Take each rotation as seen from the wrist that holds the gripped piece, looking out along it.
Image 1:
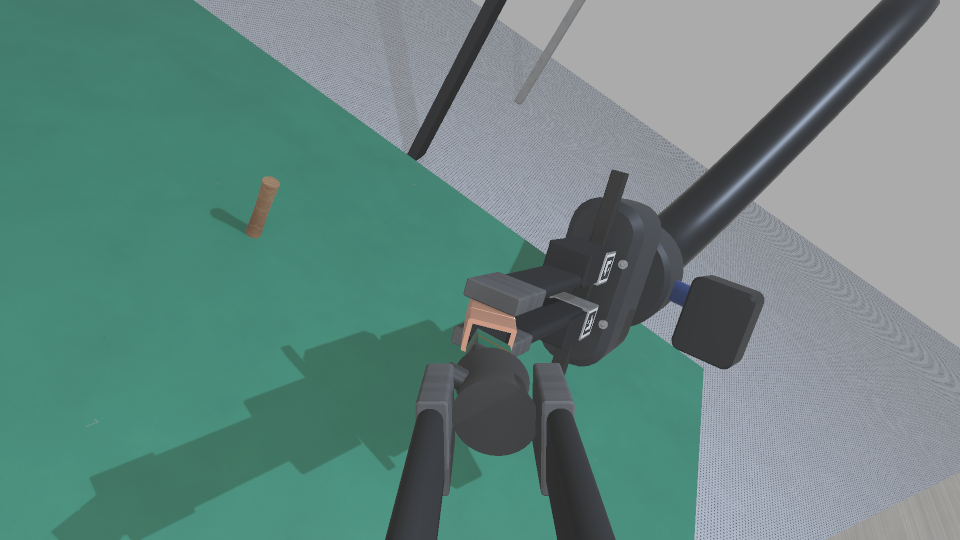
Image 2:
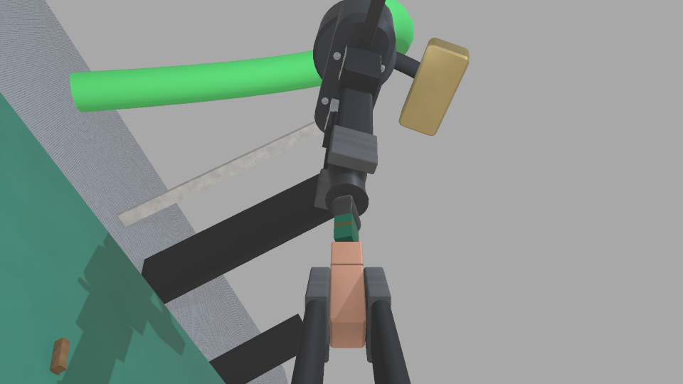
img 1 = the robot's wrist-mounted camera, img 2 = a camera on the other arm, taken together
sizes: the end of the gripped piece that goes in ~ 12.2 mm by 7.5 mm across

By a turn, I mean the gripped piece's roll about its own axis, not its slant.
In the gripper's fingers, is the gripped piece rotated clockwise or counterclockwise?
clockwise
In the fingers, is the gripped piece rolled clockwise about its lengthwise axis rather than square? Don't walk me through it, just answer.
yes
